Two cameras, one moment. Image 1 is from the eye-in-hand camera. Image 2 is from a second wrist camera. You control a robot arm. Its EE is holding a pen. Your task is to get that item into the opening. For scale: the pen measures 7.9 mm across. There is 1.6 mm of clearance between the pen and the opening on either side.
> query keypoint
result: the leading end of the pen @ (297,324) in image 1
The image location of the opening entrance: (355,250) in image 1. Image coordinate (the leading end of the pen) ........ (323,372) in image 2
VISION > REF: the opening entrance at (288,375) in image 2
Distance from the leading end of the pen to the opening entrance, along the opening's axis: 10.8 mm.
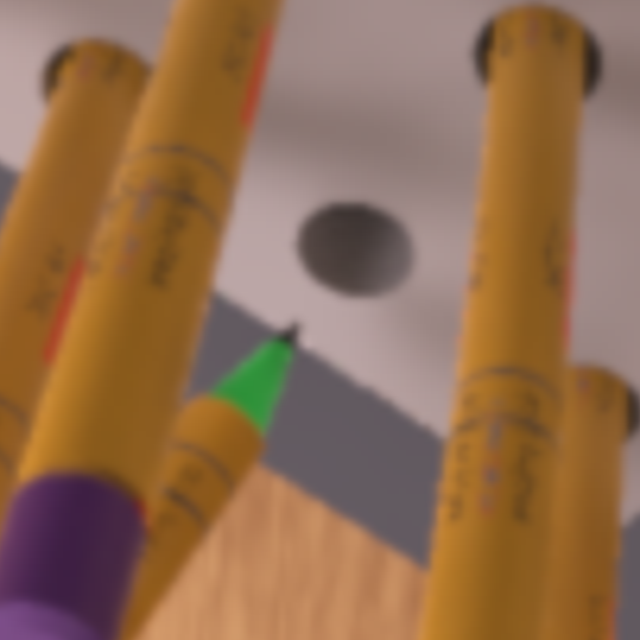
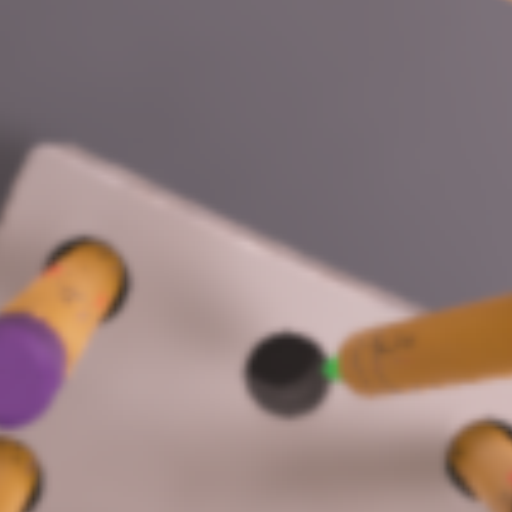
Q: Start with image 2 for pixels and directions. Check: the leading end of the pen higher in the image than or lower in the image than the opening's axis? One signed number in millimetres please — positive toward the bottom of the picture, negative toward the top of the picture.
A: -1.8

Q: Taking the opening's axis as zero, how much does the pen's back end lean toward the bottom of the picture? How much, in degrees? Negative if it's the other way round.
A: -11

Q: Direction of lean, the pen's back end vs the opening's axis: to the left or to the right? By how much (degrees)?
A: Right, 17°

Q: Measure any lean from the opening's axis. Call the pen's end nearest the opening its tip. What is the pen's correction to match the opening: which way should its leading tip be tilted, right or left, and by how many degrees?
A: Right, 17 degrees

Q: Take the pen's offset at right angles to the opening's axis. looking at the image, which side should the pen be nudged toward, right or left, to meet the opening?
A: left

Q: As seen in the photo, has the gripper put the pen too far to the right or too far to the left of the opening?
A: It has put it too far to the right.

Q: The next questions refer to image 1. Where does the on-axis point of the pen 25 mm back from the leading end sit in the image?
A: (166,514)

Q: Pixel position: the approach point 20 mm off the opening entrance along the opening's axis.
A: (330,383)

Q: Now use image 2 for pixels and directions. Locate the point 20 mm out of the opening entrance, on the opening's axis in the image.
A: (296,397)

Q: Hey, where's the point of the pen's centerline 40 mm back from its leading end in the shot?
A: (466,344)

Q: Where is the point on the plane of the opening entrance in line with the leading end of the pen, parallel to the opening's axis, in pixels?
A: (318,361)

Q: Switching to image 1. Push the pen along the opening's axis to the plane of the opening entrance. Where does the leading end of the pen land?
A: (312,255)

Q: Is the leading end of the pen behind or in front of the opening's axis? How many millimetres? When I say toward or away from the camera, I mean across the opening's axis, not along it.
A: Behind, 1.7 mm
